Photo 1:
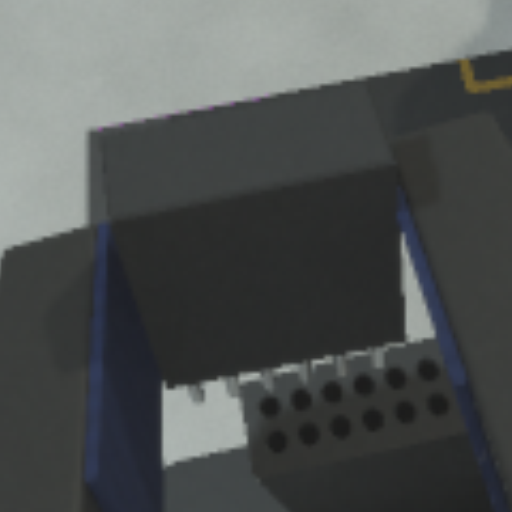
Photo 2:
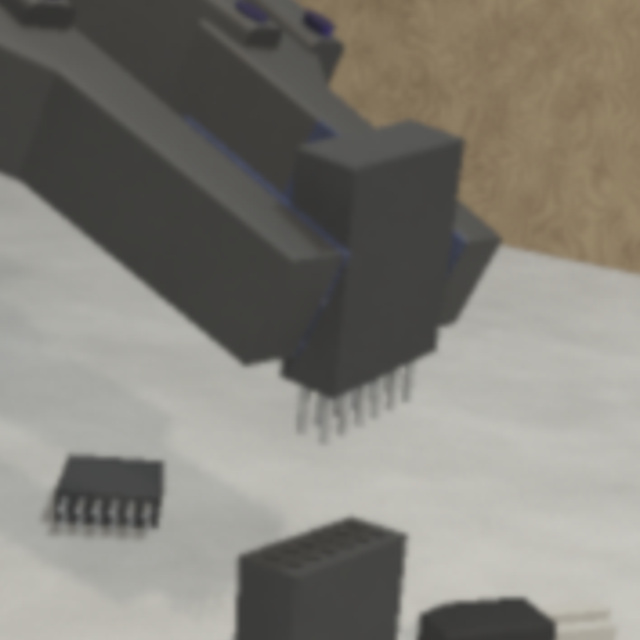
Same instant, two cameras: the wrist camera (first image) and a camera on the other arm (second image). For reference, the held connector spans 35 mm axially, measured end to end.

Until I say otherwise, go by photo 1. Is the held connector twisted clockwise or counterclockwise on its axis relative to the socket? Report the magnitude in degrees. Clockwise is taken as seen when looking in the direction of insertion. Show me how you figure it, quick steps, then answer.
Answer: Across its lower end, its midline runs from (195, 379) to (373, 344)
Matched to the socket, that would run from (195, 377) to (374, 346)
So it's rolled about 2° counterclockwise
=> 2 deg counterclockwise
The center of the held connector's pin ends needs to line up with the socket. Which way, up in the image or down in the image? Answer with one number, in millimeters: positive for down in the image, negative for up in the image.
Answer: -0.2
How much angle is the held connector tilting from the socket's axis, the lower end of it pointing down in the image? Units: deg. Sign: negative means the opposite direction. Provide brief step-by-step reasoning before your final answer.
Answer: Lower end at (284, 362)
30 mm back along its center line: (248, 182)
If it were straight, that would be at (202, 240)
The difference has a component of 55.0 px up in the image
At about 12.12 px/mm, that's 55.0 / 12.12 = 4.5 mm
Its tail end leans asin(4.5 / 30) = 9° that way, so its lower end points down in the image
=> 9
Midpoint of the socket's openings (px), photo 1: (352, 405)
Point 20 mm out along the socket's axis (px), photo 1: (316, 344)
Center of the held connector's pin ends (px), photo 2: (355, 416)
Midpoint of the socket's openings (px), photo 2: (326, 544)
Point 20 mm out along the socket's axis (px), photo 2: (337, 393)
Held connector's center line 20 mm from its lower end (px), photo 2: (371, 265)
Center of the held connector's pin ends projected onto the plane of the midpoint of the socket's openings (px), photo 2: (346, 538)
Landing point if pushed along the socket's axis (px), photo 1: (317, 410)
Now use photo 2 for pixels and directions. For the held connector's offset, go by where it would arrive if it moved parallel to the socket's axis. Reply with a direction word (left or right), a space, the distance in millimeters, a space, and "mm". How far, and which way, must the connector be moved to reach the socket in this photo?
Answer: left 2.4 mm
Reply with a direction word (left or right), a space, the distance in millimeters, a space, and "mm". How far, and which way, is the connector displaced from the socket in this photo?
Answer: right 2.4 mm
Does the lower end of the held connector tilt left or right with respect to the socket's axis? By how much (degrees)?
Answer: 1 deg left
